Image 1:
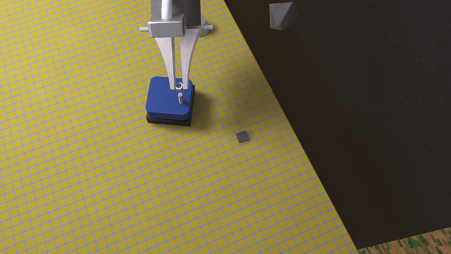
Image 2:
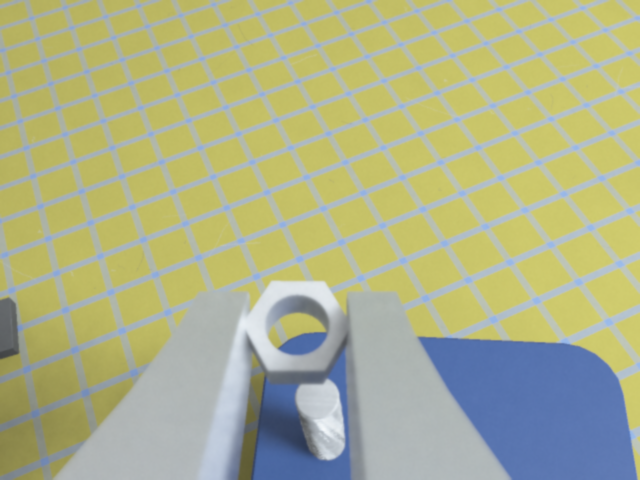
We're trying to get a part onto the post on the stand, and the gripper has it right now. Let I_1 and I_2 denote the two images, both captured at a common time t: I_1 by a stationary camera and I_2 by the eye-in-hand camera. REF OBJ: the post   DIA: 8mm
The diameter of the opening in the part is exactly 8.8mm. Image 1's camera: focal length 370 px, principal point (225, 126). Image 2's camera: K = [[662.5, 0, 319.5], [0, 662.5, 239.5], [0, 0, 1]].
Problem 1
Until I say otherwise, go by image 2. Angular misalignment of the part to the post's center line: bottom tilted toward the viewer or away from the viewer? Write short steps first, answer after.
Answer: Bottom at (297, 341)
10 mm back along its center line: (297, 315)
If it were straight, that would be at (290, 310)
The difference has a component of 6.2 px toward the viewer
At about 6.82 px/mm, that's 6.2 / 6.82 = 0.9 mm
Its tail end leans asin(0.9 / 10) = 5° that way, so its bottom points away from the viewer
So: Away
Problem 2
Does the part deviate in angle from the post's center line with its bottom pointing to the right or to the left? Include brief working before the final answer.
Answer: Bottom at (297, 341)
10 mm back along its center line: (297, 315)
If it were straight, that would be at (290, 310)
The difference has a component of 5.4 px to the right
At about 7.61 px/mm, that's 5.4 / 7.61 = 0.7 mm
Its tail end leans asin(0.7 / 10) = 4° that way, so its bottom points to the left
So: Left
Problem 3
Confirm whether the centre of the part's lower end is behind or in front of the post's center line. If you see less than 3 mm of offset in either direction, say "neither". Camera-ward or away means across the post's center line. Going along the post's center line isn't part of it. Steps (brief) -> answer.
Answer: Image 2: bottom at (297, 341), post at (316, 397)
Image 1: bottom at (179, 88), post at (180, 94)
Let g be the gap along the axis, d the offset away from image 2's camera, and s the offset to the right in image 2
s ≈ -1.0 mm
In image 2 it looks 8.3 mm out along the axis: 0.33 g + 0.94 d + 0.01 s = 8.3
In image 1 it looks 10.5 mm out along the axis: 0.48 g - 0.88 d - 0.01 s = 10.5
Solving: g = 23.2 mm, d = 0.7 mm
So: neither
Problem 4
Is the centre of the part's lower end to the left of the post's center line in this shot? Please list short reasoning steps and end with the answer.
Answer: Bottom at (297, 341), post at (316, 397)
Gap along the axis ≈ 23.2 mm
Pushed straight on, it lands at (310, 395)
Its miss has a component of 5.6 px to the left
Scale that way ≈ 5.76 px/mm
Offset = 5.6 / 5.76 = 1.0 mm
So: Yes
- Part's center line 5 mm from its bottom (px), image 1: (179, 86)
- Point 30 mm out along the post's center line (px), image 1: (178, 85)
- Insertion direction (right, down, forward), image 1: [-0.02, 0.39, 0.92]
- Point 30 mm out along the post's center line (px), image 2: (300, 323)
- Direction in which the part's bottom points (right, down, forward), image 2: [-0.02, 0.47, 0.88]
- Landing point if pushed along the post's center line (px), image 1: (180, 94)
